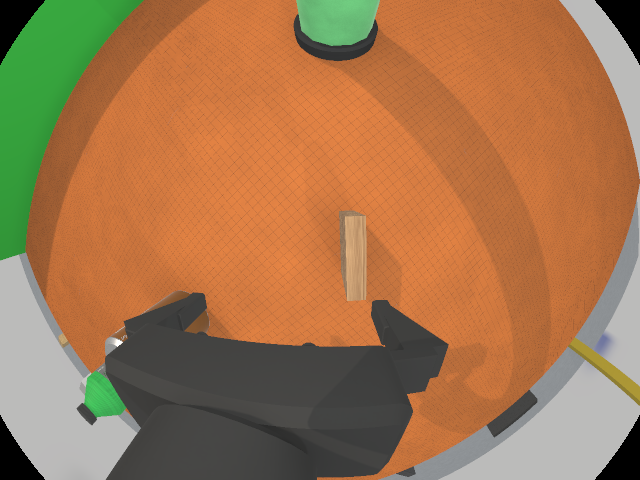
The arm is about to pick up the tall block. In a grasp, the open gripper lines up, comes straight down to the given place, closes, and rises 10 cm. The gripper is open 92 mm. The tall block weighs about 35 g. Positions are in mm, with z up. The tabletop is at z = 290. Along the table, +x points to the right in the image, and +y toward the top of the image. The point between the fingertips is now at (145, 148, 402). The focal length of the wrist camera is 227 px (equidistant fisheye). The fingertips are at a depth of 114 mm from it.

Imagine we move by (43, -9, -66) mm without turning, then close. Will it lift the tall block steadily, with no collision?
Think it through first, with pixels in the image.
Open fingertips: (294, 279) and (404, 279)
Their height above the table: 45 mm
Way in: clear.
The fingers overlap it by 22 mm from their tips.
Width at the pads: 14 mm
Once gripped, the pads press on it head-on.
Weight: about 35 g
Center of mass: (351, 249), 23 mm horizontally from the middle of where it's gripped
The pads can hold that.
Answer: Yes.

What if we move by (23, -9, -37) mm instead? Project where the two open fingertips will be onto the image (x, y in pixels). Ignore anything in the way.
(260, 292) and (391, 294)

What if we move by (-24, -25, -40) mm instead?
(208, 306) and (324, 314)

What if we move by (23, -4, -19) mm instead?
(253, 296) and (401, 298)

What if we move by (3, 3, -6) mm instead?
(213, 292) and (374, 298)
